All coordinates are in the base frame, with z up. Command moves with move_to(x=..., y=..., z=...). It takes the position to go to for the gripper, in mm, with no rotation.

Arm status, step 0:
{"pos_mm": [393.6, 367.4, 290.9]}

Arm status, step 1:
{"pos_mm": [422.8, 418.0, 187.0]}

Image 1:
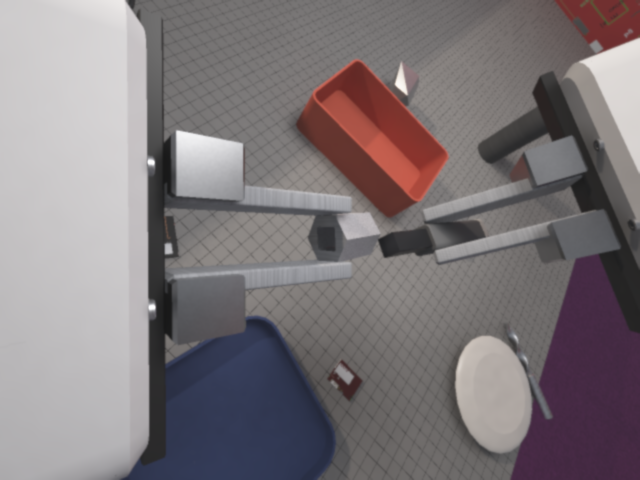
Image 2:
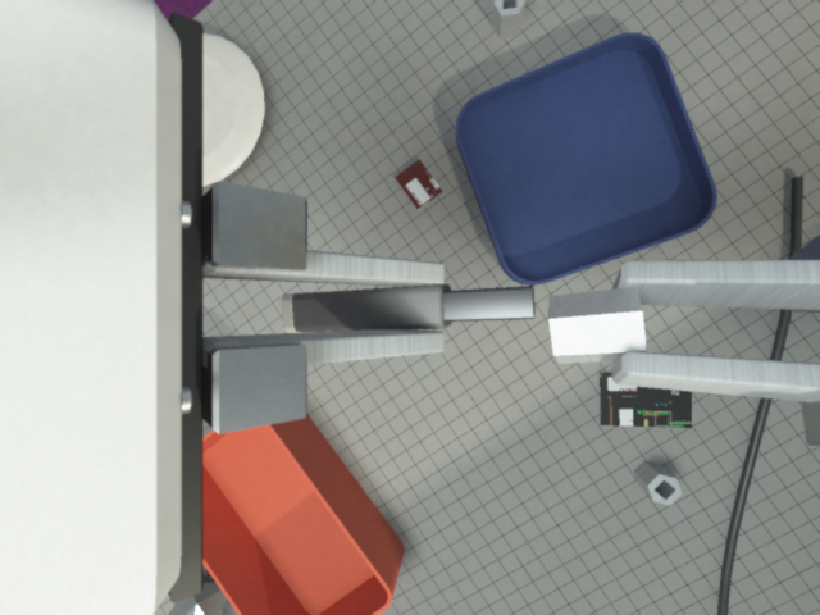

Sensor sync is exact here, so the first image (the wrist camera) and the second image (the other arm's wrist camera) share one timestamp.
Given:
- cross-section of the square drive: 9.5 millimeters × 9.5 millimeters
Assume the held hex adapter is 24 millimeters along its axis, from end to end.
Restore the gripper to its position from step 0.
move_to(x=393.6, y=367.4, z=290.9)
